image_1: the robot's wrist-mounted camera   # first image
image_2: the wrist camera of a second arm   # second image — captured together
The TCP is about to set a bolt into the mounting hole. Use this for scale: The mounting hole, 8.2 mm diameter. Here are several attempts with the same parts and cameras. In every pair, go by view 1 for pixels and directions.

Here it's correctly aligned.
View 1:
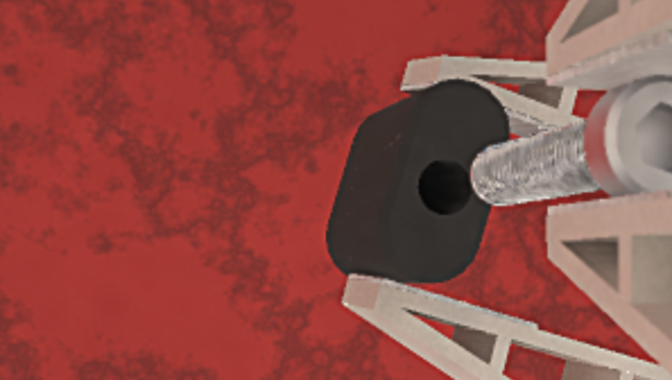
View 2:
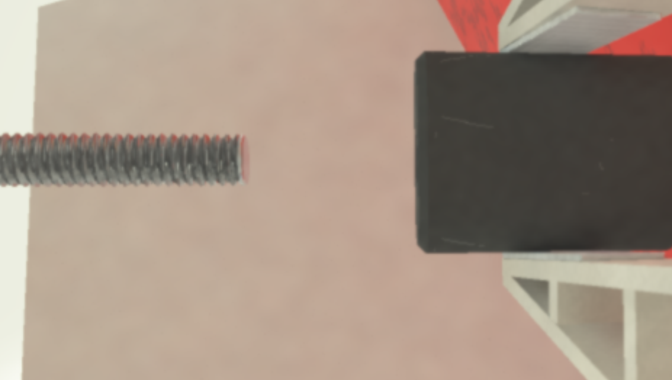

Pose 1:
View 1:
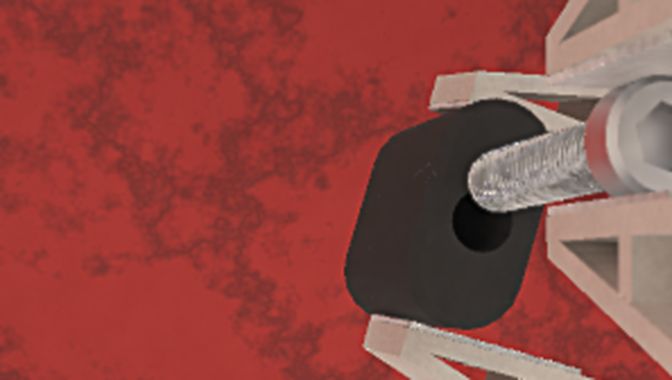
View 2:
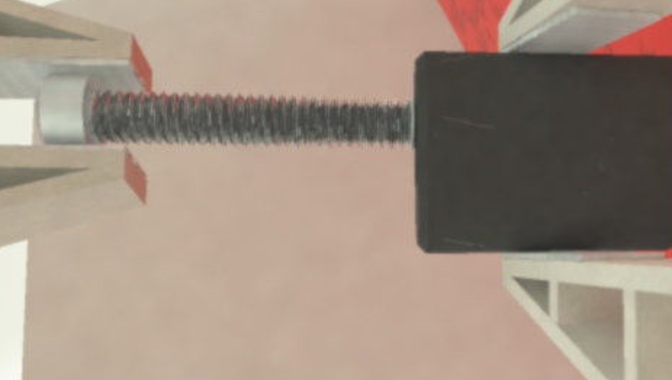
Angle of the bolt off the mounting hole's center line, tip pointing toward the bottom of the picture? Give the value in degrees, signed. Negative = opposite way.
1
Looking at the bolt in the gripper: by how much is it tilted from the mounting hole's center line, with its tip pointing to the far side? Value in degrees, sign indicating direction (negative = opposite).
-1
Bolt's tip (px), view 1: x=495, y=181
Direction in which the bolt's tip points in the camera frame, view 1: [-0.35, 0.01, 0.94]
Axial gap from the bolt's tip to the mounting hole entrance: 0.2 mm

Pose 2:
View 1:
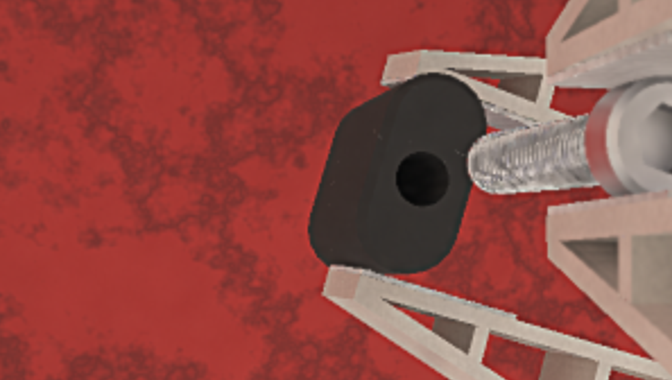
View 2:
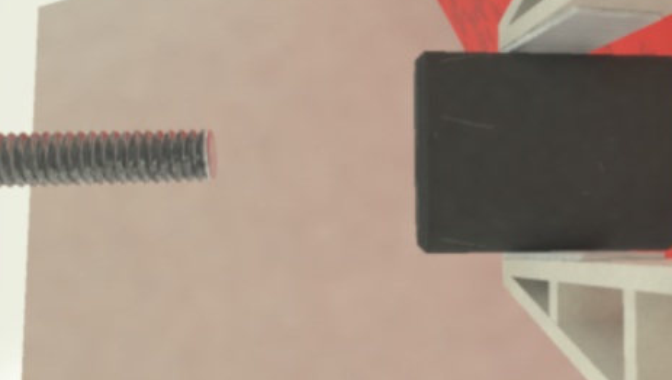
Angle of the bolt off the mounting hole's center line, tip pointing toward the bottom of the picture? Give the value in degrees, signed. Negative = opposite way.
-2
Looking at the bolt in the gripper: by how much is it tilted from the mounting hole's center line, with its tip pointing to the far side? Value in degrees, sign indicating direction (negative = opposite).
0
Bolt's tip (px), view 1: x=495, y=163
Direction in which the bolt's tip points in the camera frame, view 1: [-0.36, -0.04, 0.93]
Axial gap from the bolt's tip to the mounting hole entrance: 29.8 mm

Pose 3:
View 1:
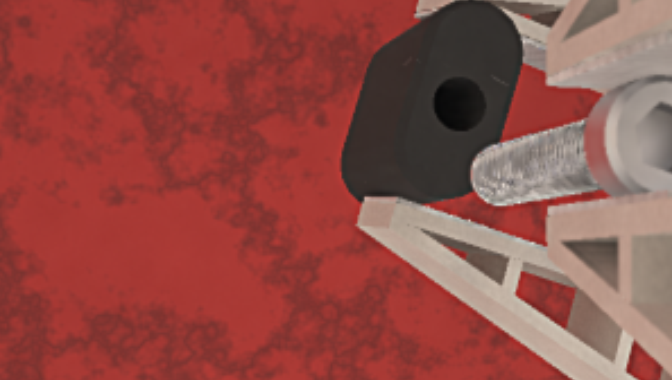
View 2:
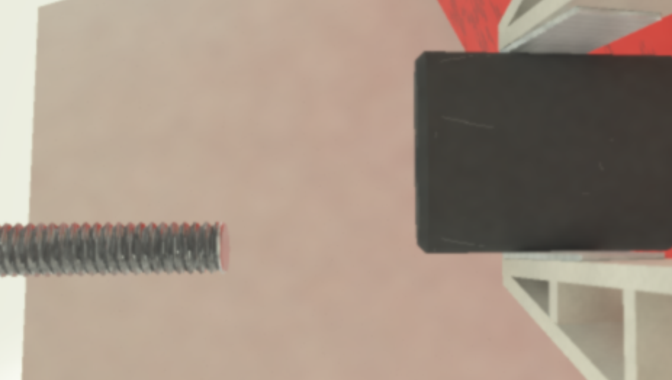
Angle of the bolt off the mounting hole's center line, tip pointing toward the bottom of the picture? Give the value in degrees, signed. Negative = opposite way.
0
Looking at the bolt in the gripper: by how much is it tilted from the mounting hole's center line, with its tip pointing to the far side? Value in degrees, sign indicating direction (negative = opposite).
0
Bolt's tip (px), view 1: x=498, y=175
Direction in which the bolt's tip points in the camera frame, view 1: [-0.35, -0.01, 0.94]
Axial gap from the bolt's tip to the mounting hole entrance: 28.4 mm

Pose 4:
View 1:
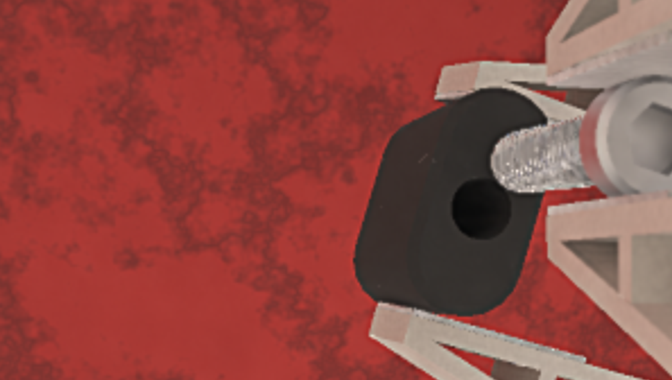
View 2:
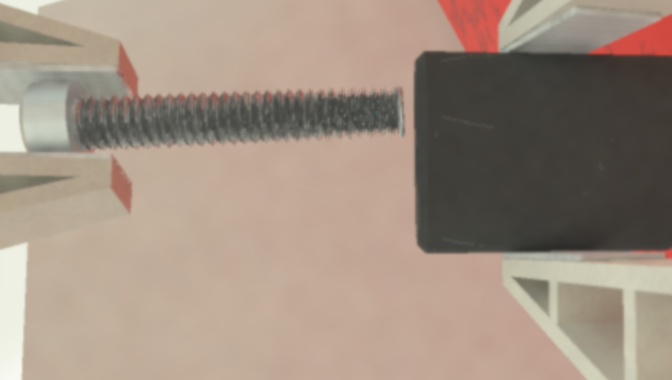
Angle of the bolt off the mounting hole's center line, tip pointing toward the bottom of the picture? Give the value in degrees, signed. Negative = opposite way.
-2
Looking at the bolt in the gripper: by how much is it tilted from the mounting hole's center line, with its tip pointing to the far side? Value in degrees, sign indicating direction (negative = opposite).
2
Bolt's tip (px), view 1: x=519, y=162
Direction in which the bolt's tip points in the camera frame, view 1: [-0.28, -0.04, 0.96]
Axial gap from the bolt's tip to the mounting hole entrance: 1.9 mm

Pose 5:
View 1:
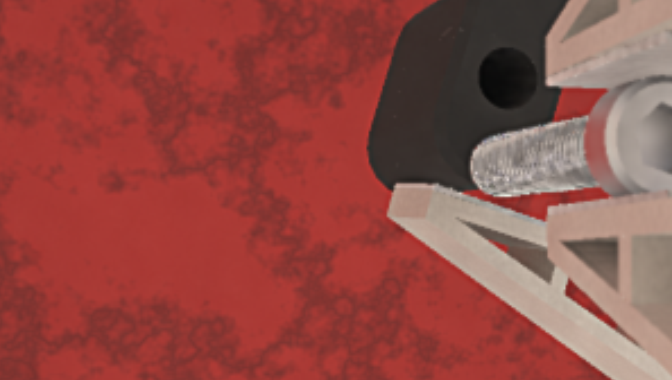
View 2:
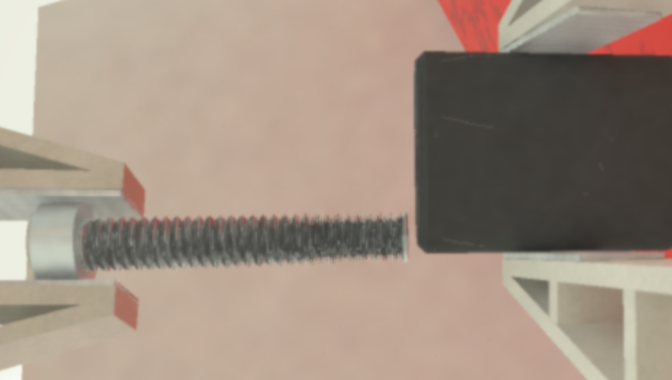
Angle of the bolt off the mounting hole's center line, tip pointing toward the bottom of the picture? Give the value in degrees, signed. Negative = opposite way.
-1
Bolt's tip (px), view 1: x=497, y=166
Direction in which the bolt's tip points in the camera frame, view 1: [-0.35, -0.03, 0.94]
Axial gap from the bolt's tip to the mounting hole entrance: 1.5 mm
